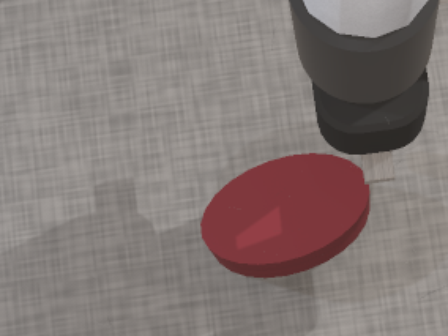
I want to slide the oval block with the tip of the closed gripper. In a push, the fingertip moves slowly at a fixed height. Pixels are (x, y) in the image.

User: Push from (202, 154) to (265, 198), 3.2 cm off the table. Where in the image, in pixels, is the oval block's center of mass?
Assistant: (288, 217)

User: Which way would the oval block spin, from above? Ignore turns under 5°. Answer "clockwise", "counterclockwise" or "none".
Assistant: none
